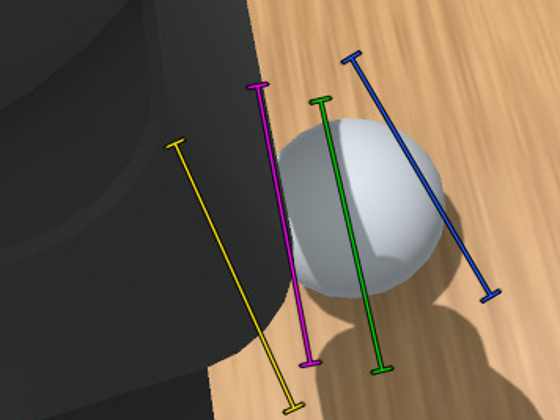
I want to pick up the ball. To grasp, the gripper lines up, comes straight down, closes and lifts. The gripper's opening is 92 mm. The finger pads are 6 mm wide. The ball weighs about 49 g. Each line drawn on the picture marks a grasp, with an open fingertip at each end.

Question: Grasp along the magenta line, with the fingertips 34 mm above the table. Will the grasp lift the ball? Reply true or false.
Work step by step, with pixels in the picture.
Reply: Open fingertips: (257, 85) and (310, 363)
Way in: clear.
The fingers overlap it by 14 mm from their tips.
They meet a corner or a slope.
That's too steep for friction to hold.
Answer: false
